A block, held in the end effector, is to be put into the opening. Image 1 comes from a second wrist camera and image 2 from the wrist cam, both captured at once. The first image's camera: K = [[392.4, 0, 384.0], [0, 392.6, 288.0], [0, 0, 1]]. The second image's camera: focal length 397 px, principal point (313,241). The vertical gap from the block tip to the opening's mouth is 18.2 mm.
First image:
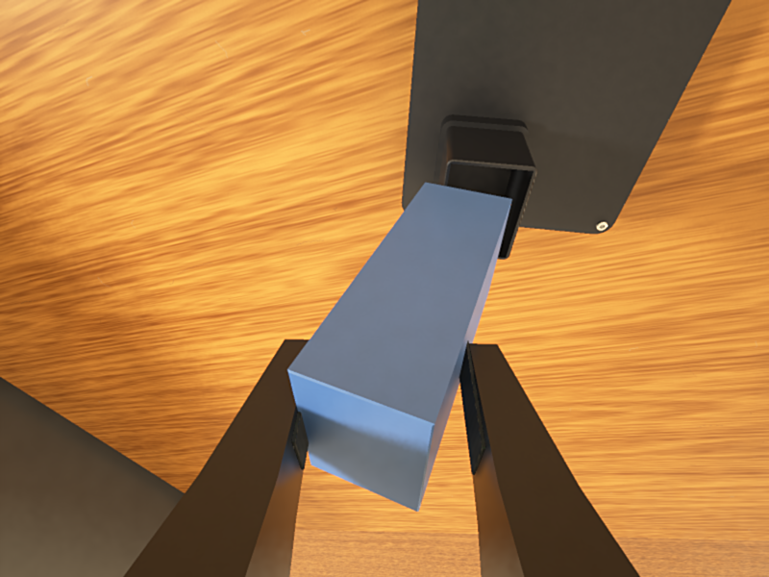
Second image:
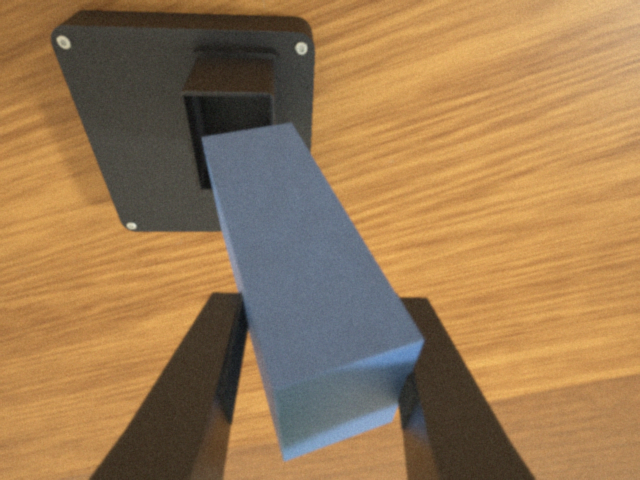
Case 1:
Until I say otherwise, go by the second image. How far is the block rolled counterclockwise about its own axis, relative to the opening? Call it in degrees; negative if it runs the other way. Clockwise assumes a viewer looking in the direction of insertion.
+2

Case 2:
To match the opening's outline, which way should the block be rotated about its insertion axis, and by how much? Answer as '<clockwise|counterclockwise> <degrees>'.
clockwise 2

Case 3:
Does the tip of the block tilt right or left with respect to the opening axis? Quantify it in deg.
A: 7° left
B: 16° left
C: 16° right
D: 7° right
B

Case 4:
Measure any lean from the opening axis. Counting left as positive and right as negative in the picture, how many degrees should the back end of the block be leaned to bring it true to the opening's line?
16°

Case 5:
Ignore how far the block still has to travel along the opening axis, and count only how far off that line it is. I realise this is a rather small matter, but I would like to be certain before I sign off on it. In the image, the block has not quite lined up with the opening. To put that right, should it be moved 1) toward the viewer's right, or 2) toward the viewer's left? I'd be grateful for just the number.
2
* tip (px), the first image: (459,239)
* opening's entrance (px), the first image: (480,214)
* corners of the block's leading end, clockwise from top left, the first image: (425,181), (512,198), (489,290), (417,271)
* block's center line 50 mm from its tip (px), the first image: (408,347)
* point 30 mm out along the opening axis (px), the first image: (487,267)
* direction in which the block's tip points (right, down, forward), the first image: [0.38, -0.61, 0.70]
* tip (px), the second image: (253,179)
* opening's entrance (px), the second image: (232,147)
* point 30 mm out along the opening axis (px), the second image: (222,199)
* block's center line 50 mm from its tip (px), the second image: (301,299)
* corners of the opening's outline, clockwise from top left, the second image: (183,95), (269,97), (272,189), (200,189)
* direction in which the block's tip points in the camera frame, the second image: [-0.33, -0.67, 0.66]
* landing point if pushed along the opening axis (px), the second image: (256,149)
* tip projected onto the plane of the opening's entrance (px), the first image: (457,210)

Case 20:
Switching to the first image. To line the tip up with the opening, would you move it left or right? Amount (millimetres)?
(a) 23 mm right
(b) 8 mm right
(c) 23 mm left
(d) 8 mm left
b

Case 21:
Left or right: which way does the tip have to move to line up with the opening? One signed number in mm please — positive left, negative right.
-8
